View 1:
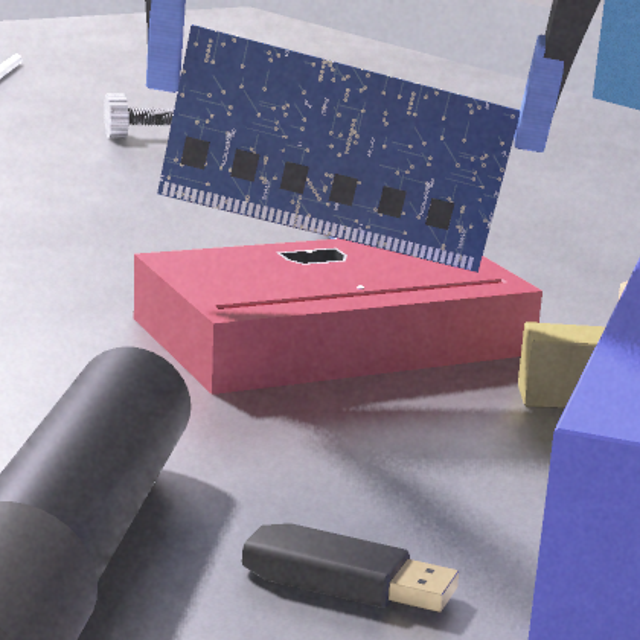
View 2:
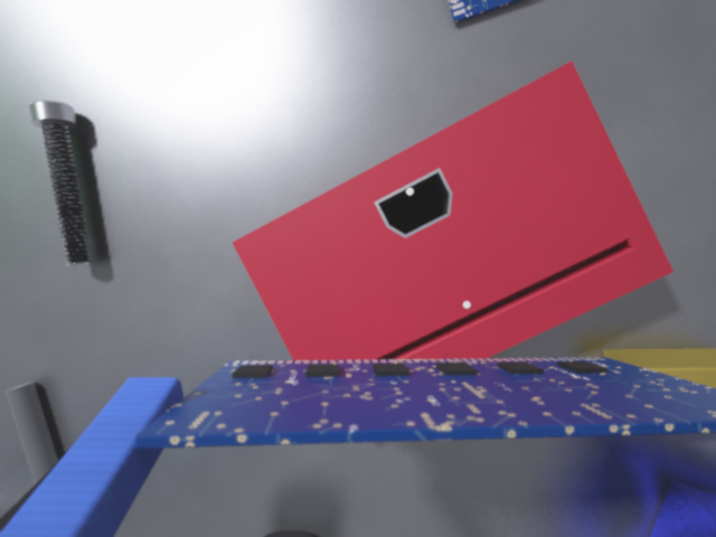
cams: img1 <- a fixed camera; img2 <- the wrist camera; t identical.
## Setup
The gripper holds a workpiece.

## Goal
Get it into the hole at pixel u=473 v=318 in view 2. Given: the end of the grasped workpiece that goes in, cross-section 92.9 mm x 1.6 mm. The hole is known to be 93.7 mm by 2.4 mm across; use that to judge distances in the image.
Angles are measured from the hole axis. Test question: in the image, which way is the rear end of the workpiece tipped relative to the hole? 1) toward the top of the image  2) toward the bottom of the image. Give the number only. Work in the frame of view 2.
1

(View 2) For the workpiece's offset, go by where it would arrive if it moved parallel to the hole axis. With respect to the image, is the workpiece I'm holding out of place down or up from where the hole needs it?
down

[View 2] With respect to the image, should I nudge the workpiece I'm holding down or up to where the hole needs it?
up

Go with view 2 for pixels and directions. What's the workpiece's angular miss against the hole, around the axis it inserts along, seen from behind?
27 degrees clockwise

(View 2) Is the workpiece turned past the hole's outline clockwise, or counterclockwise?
clockwise

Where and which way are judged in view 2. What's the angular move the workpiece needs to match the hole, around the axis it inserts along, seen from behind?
27 degrees counterclockwise

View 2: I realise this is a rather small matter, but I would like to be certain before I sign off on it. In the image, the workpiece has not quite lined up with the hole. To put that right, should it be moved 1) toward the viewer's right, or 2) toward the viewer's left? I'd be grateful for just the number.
1

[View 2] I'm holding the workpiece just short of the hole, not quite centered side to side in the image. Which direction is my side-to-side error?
Leftward.

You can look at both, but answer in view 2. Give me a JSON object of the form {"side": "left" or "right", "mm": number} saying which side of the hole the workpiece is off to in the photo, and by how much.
{"side": "left", "mm": 14.8}

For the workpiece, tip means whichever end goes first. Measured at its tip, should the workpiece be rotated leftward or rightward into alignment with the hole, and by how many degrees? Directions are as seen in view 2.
Rightward, 10°

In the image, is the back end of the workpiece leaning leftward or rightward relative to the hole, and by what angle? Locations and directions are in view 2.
Rightward, 10°

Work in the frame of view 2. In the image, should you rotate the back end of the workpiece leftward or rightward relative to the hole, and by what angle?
Leftward, 10°
